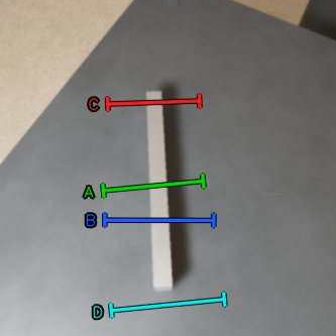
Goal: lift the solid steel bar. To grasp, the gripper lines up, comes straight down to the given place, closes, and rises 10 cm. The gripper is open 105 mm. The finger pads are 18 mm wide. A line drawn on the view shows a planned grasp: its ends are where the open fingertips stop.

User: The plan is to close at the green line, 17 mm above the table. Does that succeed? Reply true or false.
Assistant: true
